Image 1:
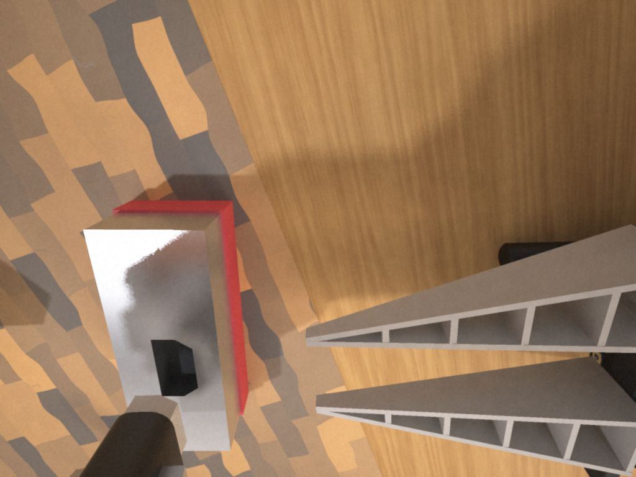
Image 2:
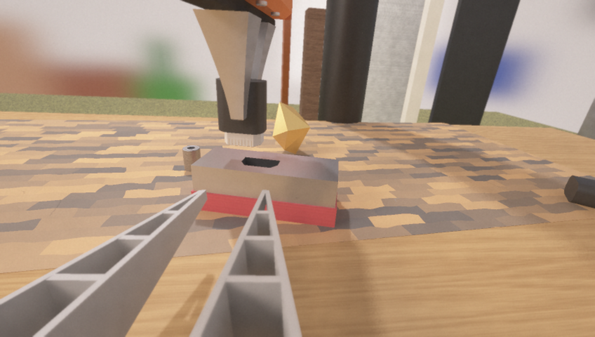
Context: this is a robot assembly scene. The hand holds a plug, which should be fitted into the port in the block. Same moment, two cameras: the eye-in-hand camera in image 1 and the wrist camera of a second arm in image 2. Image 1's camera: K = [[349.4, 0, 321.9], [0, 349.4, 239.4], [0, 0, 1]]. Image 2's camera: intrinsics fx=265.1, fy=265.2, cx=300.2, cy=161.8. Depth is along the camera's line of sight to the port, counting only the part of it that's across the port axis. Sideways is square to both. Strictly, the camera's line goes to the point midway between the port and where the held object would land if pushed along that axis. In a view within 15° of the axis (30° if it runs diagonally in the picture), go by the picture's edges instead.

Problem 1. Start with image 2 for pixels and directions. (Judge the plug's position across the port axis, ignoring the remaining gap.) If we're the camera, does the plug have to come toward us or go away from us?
toward us
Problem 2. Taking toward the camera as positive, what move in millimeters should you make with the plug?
4.3 mm
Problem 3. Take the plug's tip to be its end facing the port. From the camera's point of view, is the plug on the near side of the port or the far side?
The far side.
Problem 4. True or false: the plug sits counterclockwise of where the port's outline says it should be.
True.
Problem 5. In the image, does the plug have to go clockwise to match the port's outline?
Yes.
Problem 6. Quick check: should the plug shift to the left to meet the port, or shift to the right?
It should shift to the right.
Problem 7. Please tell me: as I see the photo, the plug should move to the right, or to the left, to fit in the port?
To the right
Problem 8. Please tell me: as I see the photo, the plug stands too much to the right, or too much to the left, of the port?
Too much to the left
